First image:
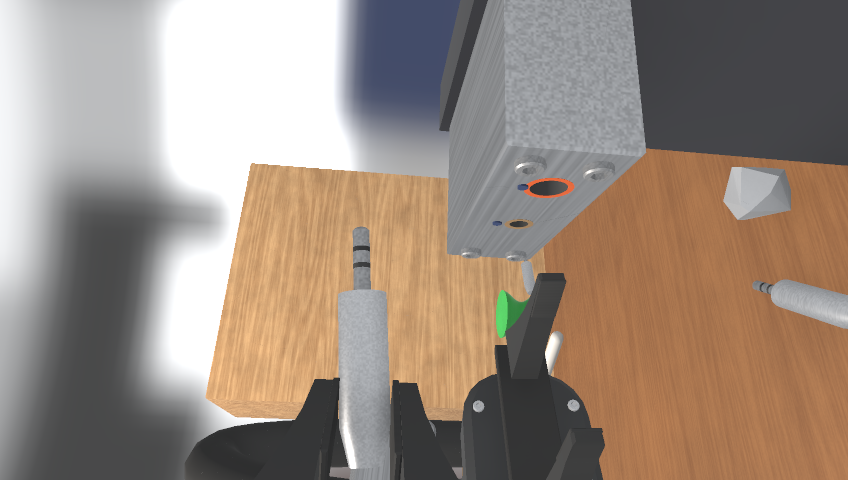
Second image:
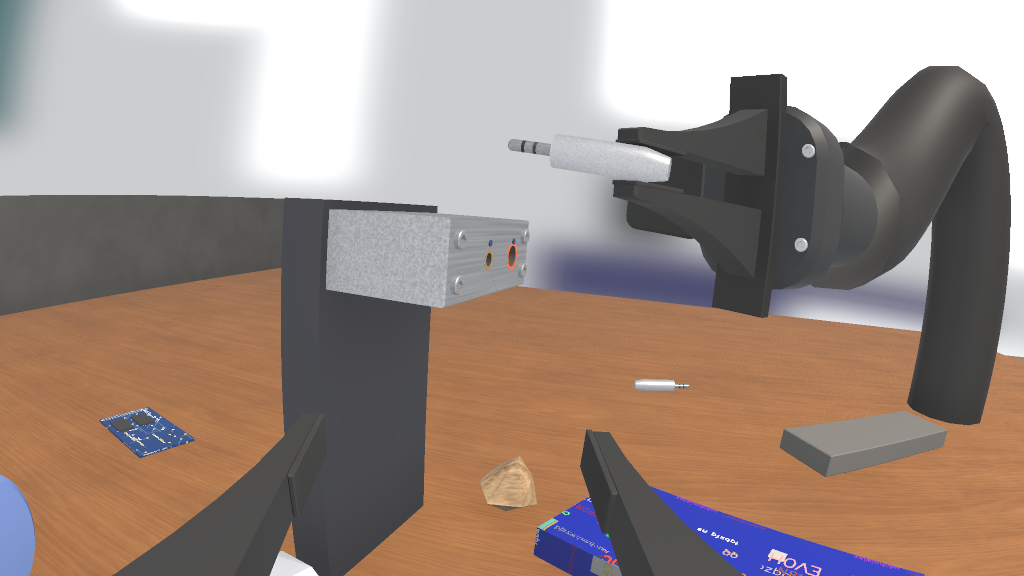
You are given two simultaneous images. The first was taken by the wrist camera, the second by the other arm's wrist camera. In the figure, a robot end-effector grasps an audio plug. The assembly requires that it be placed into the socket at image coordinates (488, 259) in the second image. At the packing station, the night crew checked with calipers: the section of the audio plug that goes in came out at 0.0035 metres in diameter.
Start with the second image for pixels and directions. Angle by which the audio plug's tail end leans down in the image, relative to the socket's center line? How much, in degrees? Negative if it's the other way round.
5.3
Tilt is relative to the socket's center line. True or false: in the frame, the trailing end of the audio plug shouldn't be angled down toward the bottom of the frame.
True
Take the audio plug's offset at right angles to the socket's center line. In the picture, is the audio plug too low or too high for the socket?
It's too high in the picture.
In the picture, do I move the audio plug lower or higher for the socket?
Move it lower in the picture.
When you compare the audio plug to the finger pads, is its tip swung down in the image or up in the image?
up
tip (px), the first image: [360, 228]
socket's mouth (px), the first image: [518, 224]
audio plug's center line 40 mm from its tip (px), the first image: [365, 429]
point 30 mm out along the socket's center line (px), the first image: [521, 364]
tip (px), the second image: [509, 144]
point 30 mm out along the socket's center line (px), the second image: [588, 271]
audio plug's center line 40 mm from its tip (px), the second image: [646, 165]
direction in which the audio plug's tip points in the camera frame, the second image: [-0.92, -0.22, 0.34]
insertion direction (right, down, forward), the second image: [-0.93, -0.12, 0.33]
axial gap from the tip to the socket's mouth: 3.6 mm
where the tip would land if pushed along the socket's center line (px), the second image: [498, 144]
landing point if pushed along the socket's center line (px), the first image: [362, 212]
